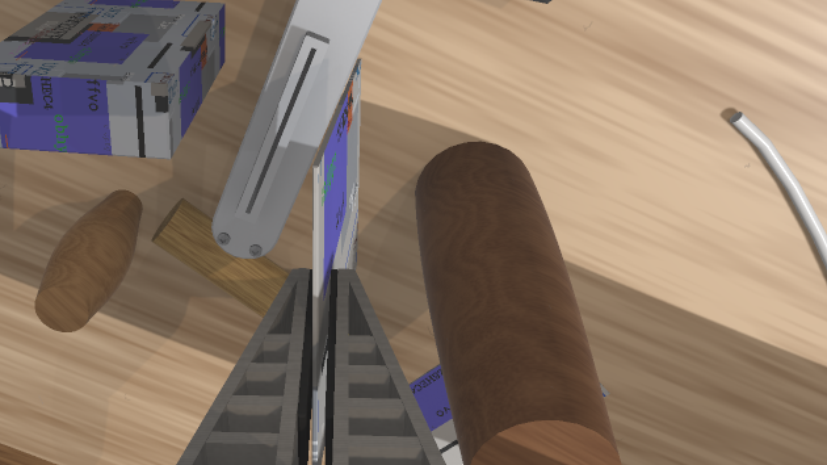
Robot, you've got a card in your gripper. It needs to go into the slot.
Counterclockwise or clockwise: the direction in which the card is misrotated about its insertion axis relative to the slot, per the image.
counterclockwise
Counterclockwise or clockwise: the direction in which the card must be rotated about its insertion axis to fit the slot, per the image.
clockwise
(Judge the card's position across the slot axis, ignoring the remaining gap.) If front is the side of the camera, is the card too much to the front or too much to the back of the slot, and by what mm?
Too much to the front, 6 mm.
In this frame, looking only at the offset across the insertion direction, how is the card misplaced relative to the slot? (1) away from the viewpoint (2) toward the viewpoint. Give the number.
2
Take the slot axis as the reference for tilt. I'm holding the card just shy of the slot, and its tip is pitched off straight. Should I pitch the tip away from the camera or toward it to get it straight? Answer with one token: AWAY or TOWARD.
TOWARD
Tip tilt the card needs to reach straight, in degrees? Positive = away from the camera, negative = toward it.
-6.6°
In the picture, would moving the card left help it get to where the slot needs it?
Yes
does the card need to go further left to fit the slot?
yes
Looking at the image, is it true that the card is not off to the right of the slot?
No
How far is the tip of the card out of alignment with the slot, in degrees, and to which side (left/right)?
4.4 degrees, right
